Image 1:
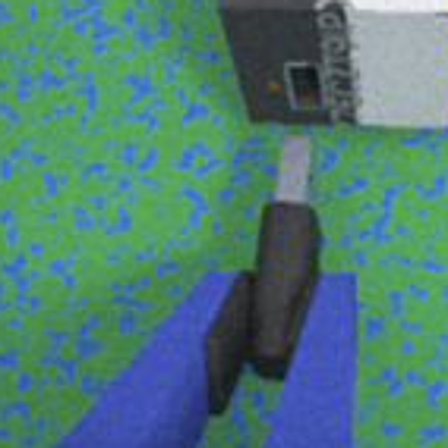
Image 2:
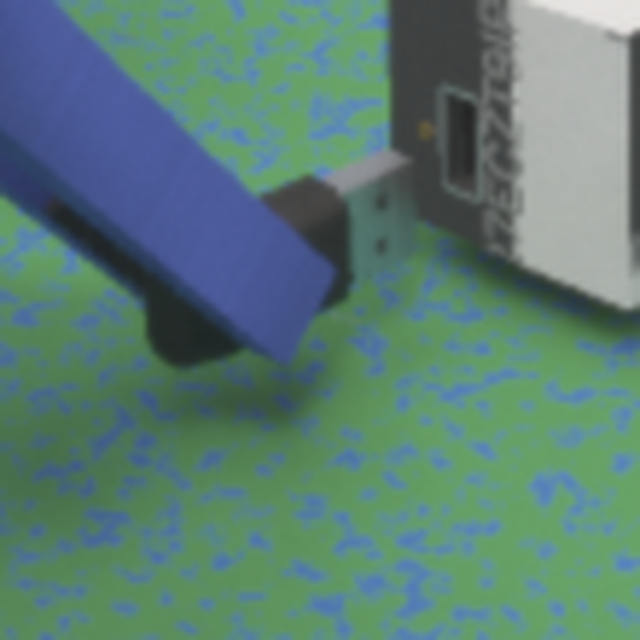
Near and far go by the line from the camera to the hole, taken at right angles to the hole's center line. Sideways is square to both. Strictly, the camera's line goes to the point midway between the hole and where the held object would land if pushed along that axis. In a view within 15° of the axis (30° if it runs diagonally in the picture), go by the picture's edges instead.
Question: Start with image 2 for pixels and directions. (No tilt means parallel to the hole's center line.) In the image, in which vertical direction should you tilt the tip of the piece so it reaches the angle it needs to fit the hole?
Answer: Up
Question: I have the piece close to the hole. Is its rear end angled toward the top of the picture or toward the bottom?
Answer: Top
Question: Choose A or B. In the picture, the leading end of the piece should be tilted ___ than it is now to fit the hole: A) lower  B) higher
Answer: B
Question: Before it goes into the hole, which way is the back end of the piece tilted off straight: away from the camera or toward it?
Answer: The back end is tilted 2° away from the camera.
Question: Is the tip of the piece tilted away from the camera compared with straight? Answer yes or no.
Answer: no
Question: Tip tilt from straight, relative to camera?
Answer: 2° toward the camera.
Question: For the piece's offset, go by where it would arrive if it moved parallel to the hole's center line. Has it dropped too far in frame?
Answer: Yes
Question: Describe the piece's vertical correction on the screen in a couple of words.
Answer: Move it up
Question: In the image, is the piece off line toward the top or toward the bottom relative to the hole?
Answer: Toward the bottom
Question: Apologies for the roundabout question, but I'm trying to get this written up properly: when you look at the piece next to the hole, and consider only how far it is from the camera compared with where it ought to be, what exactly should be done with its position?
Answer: Move it closer to the camera
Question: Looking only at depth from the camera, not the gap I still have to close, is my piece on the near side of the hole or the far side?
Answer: It's on the far side.
